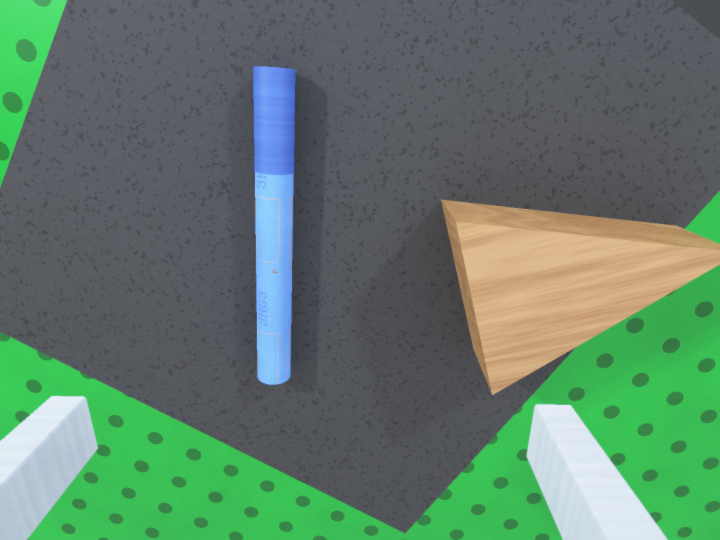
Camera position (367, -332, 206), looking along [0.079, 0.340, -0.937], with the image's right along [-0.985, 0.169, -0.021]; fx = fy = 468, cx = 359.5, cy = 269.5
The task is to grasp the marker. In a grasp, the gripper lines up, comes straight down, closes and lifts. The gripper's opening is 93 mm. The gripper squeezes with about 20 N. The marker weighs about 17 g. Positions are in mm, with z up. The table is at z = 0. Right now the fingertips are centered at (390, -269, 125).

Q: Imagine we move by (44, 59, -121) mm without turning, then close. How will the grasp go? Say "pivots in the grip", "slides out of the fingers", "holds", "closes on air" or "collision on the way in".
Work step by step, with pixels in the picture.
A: Open fingertips: (186, 372) and (369, 375)
Their height above the table: 4 mm
Way in: clear.
The fingers overlap it by 12 mm from their tips.
Width at the pads: 15 mm
Once gripped, the pads press on it head-on.
Weight: about 17 g
Center of mass: (274, 239), 69 mm horizontally from the middle of where it's gripped
The pads can hold that.
Answer: holds
